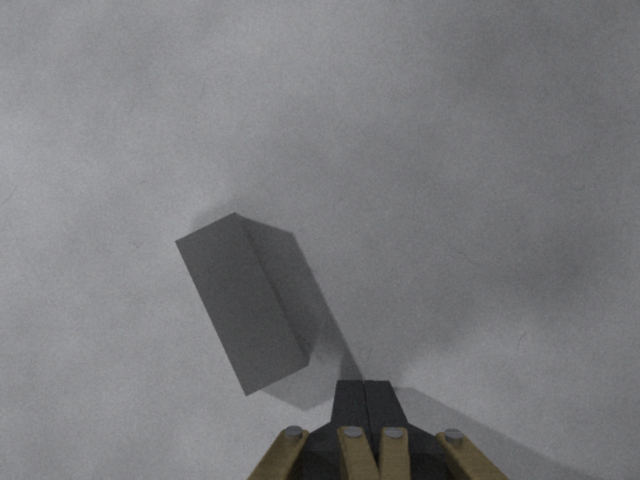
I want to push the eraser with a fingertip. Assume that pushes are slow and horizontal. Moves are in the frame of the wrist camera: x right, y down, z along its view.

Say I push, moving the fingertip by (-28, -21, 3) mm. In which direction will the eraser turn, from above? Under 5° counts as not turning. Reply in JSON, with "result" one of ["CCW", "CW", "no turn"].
{"result": "no turn"}

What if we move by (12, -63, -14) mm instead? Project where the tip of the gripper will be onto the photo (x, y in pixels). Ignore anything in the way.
(407, 210)

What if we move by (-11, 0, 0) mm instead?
(330, 397)

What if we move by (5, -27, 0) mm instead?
(377, 318)

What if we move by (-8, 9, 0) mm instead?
(340, 423)
